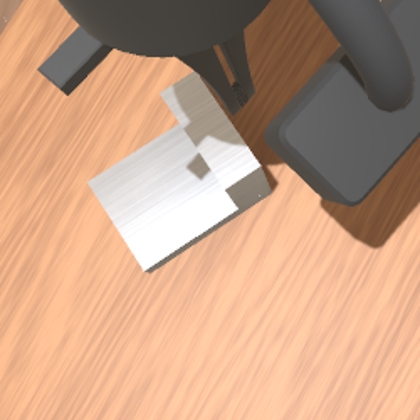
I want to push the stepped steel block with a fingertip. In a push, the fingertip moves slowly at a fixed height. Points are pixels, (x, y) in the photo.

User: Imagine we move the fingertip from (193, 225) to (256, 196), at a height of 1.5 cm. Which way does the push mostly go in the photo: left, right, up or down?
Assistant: right

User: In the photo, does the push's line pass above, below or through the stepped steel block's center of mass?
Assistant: Below it

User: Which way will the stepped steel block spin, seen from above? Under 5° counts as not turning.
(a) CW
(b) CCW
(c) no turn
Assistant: b
